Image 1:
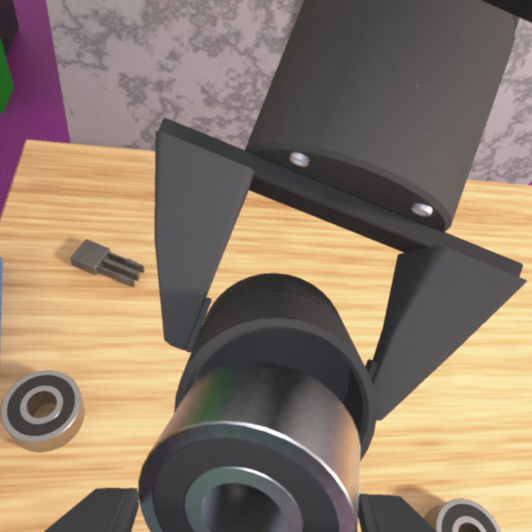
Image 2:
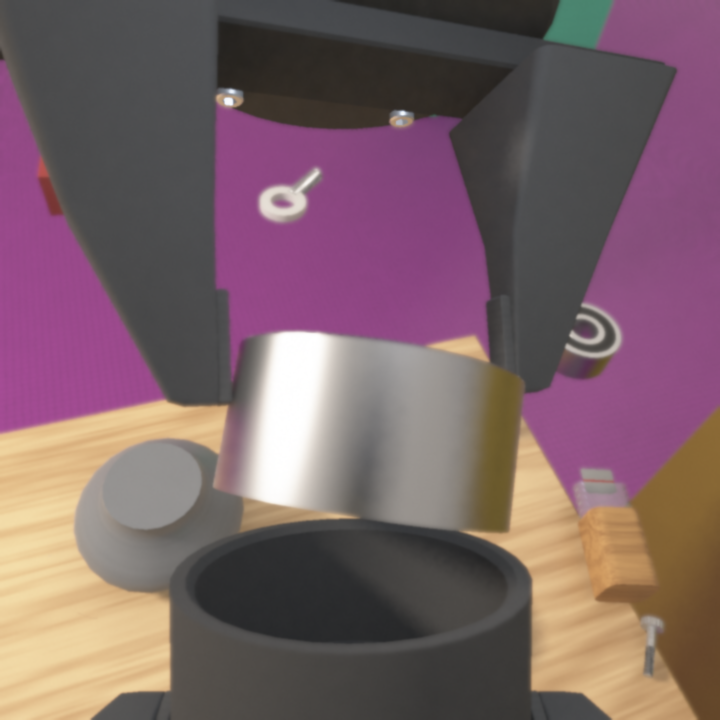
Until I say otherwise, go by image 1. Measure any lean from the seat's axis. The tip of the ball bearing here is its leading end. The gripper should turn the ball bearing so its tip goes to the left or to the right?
So the tip goes to the left.
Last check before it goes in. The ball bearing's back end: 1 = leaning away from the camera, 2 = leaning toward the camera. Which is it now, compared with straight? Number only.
1
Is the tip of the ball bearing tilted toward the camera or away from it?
toward
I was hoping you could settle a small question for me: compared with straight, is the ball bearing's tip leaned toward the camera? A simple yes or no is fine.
Yes
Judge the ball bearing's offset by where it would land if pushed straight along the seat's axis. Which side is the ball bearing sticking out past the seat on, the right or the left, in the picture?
left
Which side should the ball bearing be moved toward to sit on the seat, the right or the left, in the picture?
right
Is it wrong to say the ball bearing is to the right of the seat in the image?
Yes
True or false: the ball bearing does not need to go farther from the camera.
True
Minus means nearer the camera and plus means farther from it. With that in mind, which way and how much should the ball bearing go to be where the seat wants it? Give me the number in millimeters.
-3 mm
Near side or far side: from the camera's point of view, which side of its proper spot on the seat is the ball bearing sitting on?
Far side
